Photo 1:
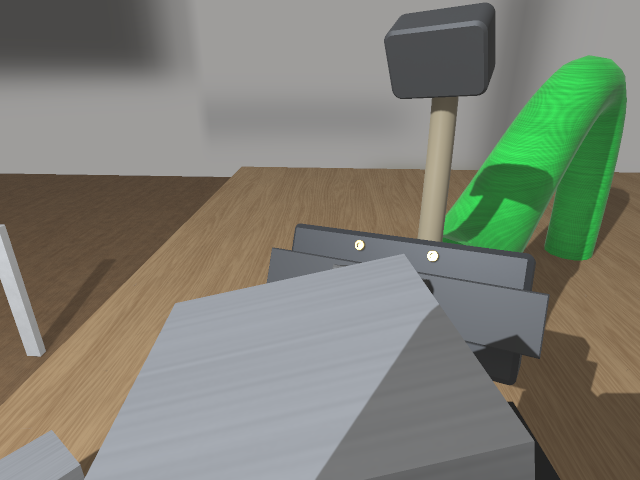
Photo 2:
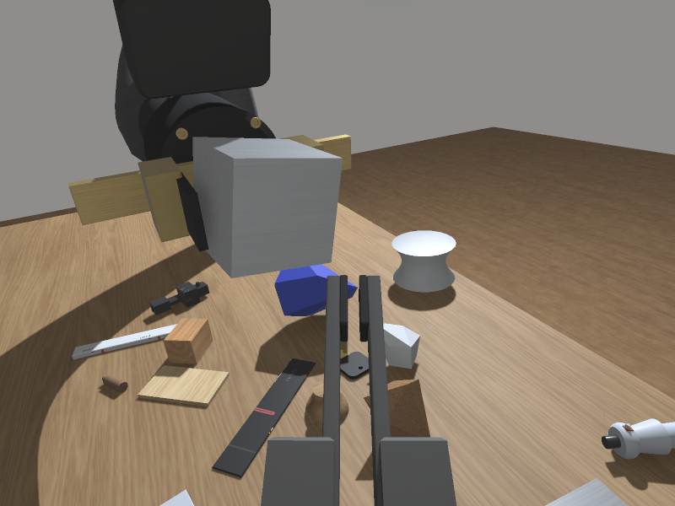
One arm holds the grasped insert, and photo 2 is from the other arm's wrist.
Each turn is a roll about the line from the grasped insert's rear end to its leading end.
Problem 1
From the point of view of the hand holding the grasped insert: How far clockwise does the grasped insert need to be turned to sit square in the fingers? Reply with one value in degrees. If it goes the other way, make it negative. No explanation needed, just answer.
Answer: 11
